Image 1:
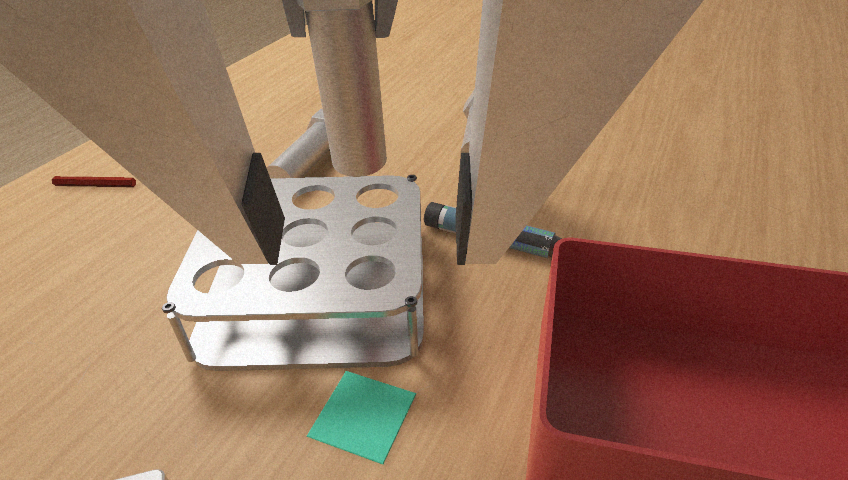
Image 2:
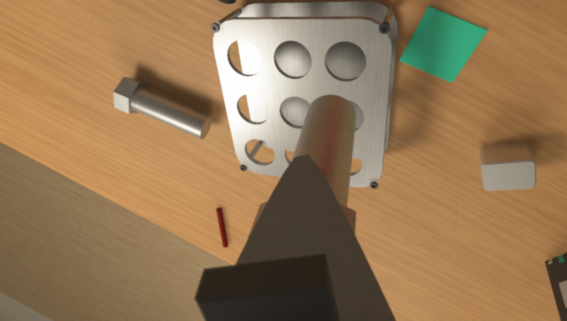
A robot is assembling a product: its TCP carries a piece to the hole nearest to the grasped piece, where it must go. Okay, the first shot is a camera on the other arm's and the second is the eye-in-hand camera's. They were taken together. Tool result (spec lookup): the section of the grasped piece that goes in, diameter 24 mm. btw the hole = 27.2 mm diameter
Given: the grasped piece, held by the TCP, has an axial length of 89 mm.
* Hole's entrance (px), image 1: (370, 272)
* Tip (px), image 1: (359, 159)
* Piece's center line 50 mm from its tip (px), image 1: (345, 52)
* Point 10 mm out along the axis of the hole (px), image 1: (368, 257)
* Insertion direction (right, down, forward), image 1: [0.02, 0.77, 0.63]
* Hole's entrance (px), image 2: (345, 62)
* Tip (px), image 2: (331, 116)
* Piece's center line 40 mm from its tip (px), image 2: (320, 166)
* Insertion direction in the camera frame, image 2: [0.32, -0.58, 0.75]
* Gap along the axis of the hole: 74.1 mm
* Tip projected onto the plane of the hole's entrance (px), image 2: (356, 59)
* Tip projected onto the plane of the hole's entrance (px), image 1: (373, 281)
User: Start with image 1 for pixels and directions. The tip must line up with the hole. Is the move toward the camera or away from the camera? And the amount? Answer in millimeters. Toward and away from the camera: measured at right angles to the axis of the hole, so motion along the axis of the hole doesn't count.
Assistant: Away, 7.7 mm
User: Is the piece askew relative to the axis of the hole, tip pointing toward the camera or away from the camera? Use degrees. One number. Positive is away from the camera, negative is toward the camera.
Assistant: 7
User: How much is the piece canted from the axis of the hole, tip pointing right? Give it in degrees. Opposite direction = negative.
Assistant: 1
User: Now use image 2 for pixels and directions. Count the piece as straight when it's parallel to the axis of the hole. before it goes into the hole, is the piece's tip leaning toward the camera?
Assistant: no
